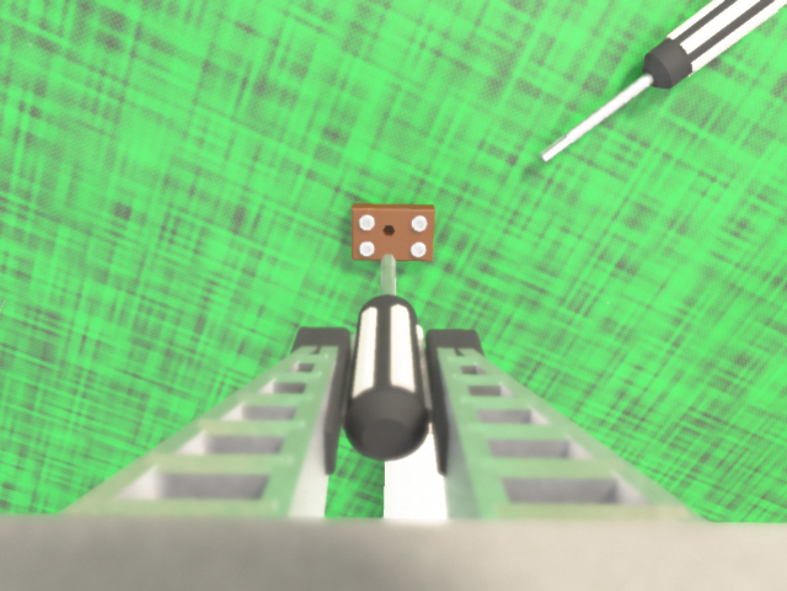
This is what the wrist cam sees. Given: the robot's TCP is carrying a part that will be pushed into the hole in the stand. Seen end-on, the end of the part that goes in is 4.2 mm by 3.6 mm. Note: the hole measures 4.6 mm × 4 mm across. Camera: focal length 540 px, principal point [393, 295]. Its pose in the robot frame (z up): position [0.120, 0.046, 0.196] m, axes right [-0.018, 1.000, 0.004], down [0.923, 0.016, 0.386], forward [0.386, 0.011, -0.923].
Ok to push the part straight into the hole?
Yes. It's lined up and straight, so slide it straight in.
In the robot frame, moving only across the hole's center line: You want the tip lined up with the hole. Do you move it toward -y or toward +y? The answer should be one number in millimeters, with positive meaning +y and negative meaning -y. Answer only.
0.0
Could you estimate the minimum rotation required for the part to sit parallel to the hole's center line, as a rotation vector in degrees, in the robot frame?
[0, 0, 0]
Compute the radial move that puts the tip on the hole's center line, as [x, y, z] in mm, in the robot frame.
[0.0, 0.0, 0.0]
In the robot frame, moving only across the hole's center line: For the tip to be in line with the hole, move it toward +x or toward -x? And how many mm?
0.0 mm
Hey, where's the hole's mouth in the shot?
[388, 230]
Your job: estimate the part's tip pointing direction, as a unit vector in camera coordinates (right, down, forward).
[-0.01, -0.38, 0.92]
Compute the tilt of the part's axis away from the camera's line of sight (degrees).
18.8°
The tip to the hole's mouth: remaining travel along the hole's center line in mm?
32.1 mm
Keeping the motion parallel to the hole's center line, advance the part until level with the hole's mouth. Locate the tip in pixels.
[388, 230]
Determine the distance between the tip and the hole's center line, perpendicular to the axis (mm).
0.1 mm
